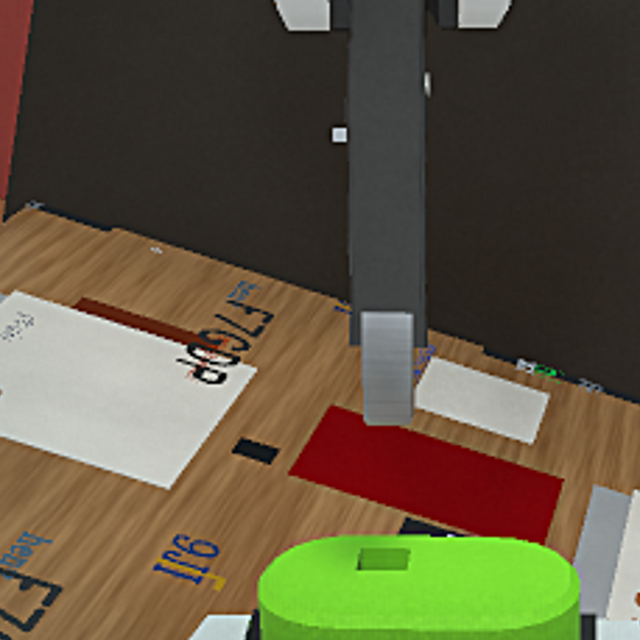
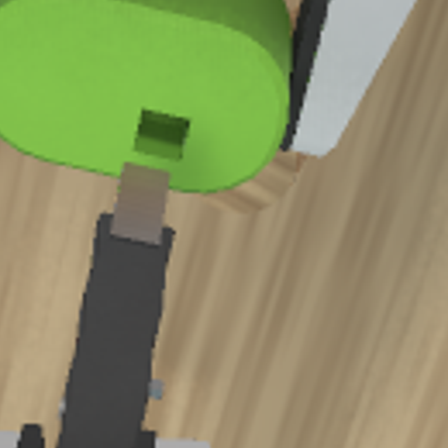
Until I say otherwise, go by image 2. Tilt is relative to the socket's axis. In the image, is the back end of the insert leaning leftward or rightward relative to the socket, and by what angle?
Leftward, 2°
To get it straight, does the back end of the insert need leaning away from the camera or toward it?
Toward the camera
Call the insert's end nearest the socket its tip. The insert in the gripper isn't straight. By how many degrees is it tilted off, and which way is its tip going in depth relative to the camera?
12°, tip toward the camera
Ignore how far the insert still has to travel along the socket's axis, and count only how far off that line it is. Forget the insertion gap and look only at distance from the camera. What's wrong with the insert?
Too close to the camera.
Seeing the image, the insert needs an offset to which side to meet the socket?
The right
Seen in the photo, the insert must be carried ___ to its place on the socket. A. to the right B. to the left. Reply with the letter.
A
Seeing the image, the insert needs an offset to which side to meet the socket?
The right
